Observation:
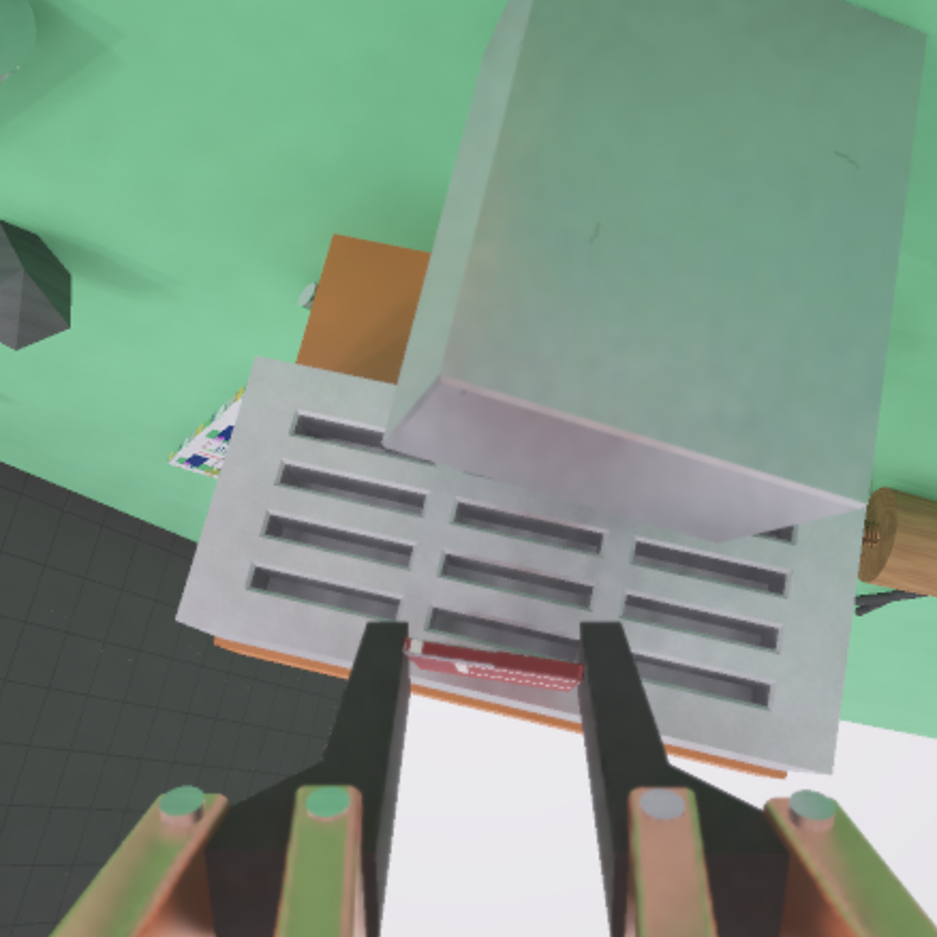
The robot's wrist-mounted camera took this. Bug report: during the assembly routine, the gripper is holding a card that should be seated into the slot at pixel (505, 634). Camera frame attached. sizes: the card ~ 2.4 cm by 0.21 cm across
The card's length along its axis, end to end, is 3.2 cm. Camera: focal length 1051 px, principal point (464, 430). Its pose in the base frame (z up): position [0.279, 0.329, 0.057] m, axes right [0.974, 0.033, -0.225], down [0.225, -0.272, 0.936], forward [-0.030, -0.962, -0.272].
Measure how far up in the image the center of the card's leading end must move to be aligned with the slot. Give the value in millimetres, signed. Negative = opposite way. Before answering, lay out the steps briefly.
Leading end at (494, 673), slot at (505, 634)
Gap along the axis ≈ 3.0 mm
Pushed straight in, it lands at (494, 675)
Its miss has a component of 40.9 px down in the image
Scale that way ≈ 6.19 px/mm
Offset = 40.9 / 6.19 = 6.6 mm
Answer: +6.6

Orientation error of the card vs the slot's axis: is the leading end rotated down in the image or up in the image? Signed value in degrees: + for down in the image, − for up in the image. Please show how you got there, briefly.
Leading end at (494, 673)
30 mm back along its center line: (493, 659)
If it were straight, that would be at (495, 659)
The difference has a component of 0.3 px up in the image
At about 7.63 px/mm, that's 0.3 / 7.63 = 0.0 mm
Its rear end leans asin(0.0 / 30) = 0° that way
Answer: 0

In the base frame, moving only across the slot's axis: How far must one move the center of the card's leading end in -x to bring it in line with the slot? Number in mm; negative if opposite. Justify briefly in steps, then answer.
Move right ≈ 1.8 mm, along [0.97, 0.06, -0.22]
Move down in the image ≈ -6.6 mm, along [0.22, 0.01, 0.97]
x: 1.8 × 0.97 + -6.6 × 0.22 = 0.3 mm
Answer: -0.3

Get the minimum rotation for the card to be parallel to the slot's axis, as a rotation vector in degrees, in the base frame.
[0, 0, 0]

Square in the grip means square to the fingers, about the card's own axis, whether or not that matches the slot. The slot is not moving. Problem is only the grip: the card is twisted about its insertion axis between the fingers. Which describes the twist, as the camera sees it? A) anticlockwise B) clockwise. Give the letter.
B

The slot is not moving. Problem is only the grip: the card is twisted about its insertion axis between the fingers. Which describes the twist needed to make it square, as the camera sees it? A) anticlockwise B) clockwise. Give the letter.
A

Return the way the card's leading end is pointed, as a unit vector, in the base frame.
[0.07, -1.00, 0.00]

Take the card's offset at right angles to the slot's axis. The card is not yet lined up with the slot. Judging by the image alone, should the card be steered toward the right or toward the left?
Toward the right

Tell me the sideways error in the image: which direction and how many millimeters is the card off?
Left, 1.8 mm

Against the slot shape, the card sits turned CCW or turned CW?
CCW
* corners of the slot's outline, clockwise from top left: (432, 606), (583, 640), (578, 662), (427, 627)
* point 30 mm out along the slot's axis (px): (507, 612)
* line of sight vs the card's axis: 4 degrees
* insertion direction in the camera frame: [0.03, 0.28, 0.96]
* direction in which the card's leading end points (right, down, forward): [0.03, 0.29, 0.96]
